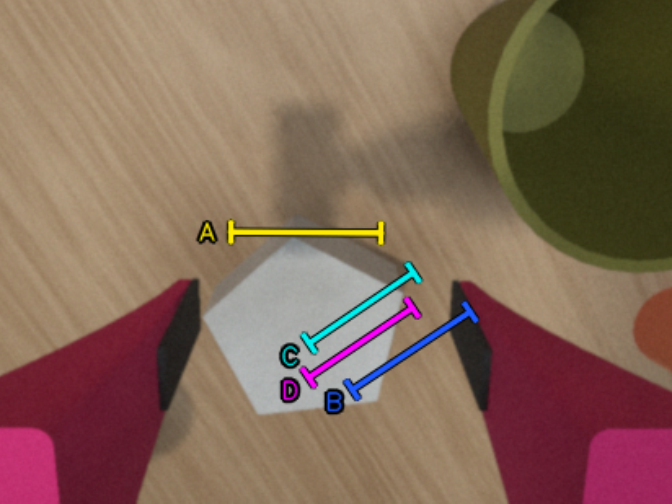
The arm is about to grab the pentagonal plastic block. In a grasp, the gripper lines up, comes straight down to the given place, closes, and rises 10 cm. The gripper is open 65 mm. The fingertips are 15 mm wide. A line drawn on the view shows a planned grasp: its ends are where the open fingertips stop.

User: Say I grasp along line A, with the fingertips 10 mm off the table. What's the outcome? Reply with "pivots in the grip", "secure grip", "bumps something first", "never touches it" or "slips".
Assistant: slips
